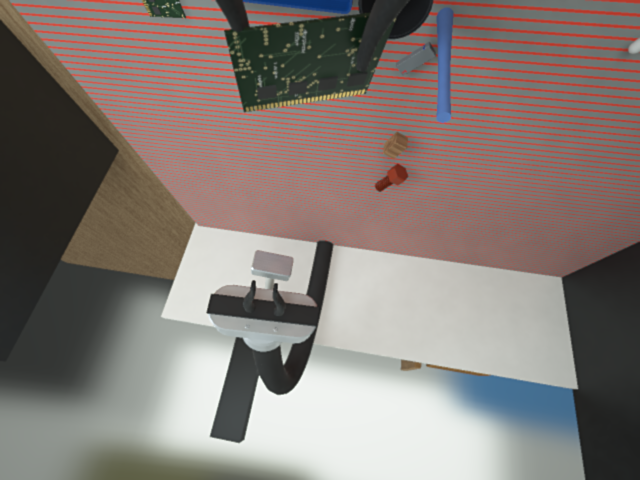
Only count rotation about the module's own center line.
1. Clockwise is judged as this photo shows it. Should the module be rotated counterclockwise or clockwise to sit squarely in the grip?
Clockwise
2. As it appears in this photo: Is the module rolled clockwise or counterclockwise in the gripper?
Counterclockwise
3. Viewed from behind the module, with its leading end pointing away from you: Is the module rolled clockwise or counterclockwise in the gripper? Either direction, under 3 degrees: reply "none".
Counterclockwise
